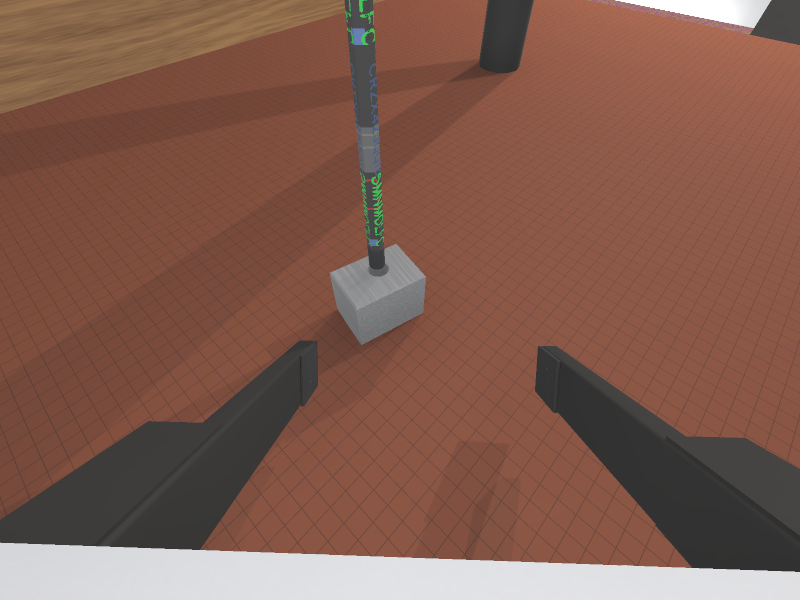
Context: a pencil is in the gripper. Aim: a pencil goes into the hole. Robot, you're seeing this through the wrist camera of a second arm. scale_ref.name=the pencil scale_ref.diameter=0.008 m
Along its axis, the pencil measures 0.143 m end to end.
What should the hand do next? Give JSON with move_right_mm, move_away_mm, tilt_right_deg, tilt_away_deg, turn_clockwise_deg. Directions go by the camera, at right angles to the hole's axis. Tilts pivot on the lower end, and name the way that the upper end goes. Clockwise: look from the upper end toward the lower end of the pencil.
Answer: {"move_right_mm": 0.5, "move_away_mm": -0.7, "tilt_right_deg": 0, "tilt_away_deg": 0, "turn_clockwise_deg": 0}
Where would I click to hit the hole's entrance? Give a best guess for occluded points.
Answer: (378, 268)
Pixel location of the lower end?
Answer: (377, 265)
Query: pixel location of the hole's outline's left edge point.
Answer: (368, 269)
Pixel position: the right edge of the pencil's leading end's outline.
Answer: (383, 264)
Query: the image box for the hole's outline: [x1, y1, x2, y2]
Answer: [368, 261, 388, 276]
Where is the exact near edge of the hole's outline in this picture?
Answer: (378, 276)
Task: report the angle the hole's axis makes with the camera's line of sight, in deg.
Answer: 43
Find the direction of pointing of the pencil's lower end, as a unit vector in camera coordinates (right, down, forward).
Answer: [0.00, 0.63, 0.78]
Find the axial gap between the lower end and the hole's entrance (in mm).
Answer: 2.1
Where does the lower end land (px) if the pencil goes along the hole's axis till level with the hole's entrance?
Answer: (377, 267)
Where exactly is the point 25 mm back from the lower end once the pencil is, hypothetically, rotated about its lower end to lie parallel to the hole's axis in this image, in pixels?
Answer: (374, 226)
